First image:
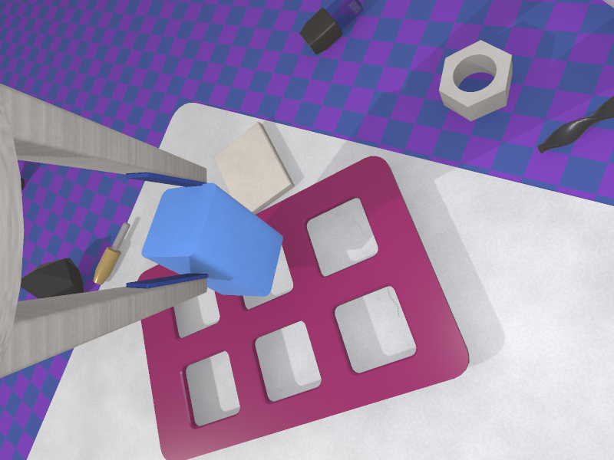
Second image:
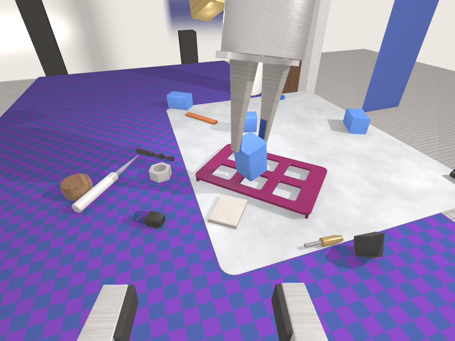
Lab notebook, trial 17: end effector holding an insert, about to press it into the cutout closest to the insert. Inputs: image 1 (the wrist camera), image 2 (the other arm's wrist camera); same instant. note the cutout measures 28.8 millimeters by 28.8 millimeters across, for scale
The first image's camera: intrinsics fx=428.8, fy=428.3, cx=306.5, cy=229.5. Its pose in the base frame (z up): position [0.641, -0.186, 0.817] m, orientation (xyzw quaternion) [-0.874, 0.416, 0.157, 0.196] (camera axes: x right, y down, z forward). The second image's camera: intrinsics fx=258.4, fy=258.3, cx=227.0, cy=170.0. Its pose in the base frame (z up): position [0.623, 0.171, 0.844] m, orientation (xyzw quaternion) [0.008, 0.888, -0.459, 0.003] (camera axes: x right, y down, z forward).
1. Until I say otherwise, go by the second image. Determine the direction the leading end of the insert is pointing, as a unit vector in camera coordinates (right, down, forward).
[0.13, 0.66, 0.74]

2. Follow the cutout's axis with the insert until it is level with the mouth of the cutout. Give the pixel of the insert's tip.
[251, 178]

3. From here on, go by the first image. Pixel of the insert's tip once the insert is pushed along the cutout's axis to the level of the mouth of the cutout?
[267, 268]

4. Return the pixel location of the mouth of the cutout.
[260, 271]

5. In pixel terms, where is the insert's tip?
[250, 264]

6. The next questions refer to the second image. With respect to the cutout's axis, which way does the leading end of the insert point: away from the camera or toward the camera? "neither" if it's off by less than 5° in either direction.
away

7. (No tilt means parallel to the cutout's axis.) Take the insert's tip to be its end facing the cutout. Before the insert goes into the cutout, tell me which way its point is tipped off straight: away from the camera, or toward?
Away

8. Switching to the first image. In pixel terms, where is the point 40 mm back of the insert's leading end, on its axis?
[186, 225]

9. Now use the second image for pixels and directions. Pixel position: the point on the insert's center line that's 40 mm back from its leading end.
[249, 145]

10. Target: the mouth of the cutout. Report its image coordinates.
[254, 179]

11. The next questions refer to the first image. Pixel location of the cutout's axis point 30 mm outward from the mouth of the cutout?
[221, 262]

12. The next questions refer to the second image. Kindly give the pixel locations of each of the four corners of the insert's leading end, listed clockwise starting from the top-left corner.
[235, 169], [252, 157], [268, 169], [250, 182]

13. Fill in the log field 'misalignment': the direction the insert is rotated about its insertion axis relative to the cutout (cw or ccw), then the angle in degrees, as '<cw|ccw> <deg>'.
cw 24

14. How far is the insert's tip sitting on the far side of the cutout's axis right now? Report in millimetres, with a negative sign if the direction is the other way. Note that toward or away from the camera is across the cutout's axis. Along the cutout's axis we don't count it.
+1.8

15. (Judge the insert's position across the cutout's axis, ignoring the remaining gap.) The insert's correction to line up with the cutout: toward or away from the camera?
Toward

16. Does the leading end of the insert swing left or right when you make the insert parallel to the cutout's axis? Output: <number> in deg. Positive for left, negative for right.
+5

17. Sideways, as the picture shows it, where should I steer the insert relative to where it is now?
Further right

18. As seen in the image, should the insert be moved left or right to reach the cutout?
Right

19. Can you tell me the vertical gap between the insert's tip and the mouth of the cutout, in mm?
14.5 mm

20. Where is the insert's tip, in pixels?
[251, 169]

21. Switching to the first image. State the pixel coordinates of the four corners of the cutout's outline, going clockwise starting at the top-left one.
[229, 255], [277, 232], [294, 289], [242, 311]
